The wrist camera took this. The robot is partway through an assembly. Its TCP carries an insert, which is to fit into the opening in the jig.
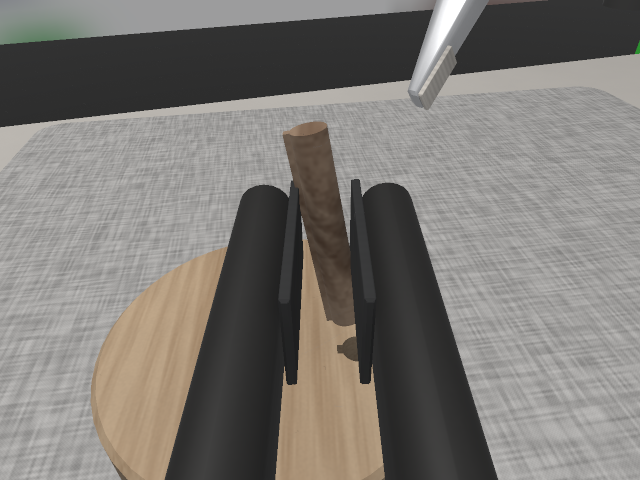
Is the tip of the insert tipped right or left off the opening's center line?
Right
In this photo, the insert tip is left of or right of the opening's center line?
Left
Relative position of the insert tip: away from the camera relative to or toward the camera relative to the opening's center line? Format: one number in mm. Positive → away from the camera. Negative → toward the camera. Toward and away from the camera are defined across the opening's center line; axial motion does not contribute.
2.4
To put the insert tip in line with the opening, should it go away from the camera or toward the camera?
Toward
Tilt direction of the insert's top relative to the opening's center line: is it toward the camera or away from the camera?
Away
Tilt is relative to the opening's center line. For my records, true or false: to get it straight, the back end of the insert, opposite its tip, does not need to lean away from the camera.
True
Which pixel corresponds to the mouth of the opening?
(358, 348)
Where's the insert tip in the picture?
(346, 315)
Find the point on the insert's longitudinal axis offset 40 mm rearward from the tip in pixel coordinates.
(314, 158)
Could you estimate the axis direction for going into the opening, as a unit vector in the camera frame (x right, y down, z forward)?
[0.02, 0.81, 0.59]
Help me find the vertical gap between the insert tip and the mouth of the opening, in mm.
8.6 mm
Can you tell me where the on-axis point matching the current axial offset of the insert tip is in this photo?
(359, 323)
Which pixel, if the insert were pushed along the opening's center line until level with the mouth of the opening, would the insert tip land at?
(346, 340)
